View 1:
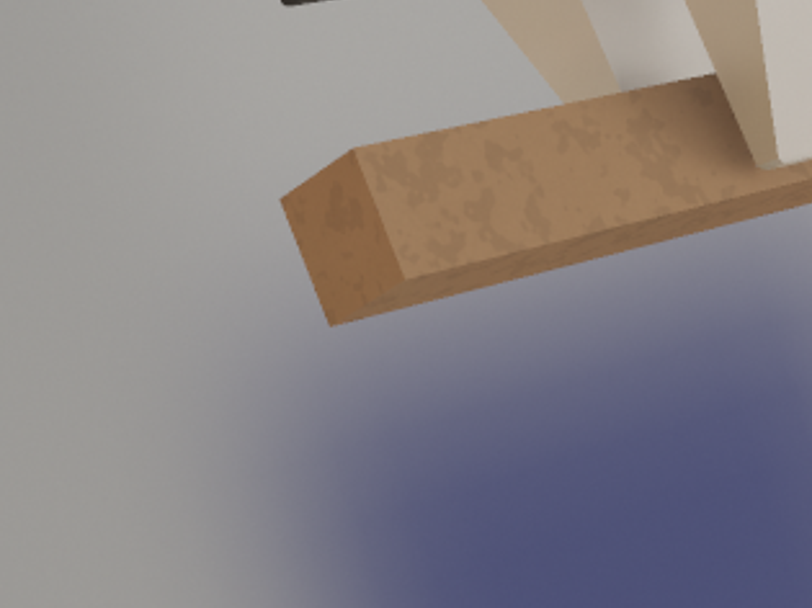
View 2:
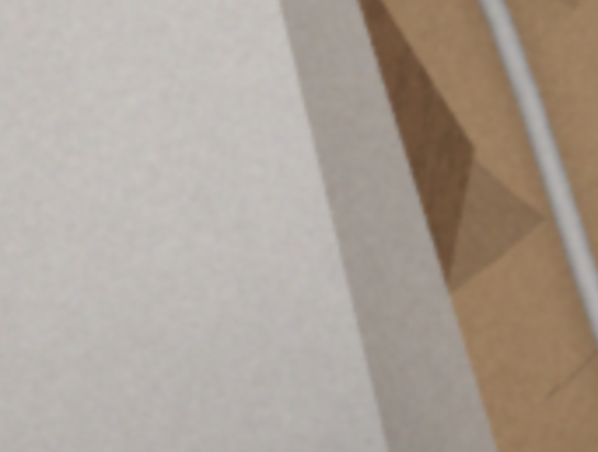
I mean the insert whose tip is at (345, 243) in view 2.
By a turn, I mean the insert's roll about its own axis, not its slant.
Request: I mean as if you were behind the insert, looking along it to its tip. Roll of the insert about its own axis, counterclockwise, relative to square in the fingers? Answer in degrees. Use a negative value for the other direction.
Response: -5
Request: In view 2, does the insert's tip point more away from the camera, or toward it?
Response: away
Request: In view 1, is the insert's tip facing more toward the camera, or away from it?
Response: toward
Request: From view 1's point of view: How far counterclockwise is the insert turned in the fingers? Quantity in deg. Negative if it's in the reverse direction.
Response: 5
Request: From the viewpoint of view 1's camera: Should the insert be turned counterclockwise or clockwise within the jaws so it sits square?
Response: clockwise
